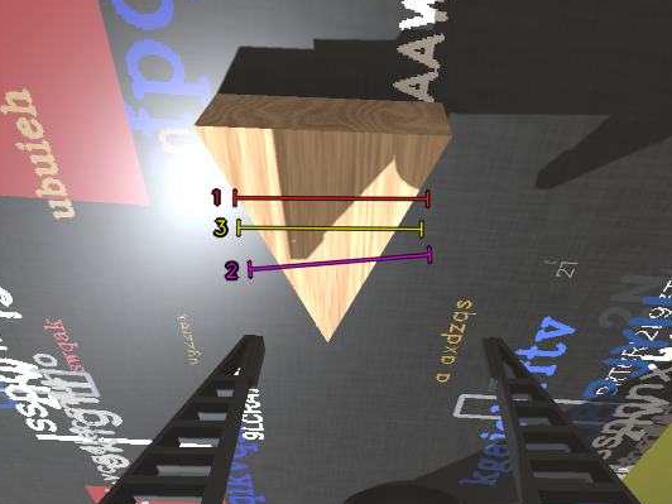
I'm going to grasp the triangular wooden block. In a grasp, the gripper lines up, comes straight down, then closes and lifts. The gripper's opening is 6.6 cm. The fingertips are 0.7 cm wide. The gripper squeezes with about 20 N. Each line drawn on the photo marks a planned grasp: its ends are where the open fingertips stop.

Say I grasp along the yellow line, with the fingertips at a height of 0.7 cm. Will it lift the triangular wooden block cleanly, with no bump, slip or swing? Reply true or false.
true
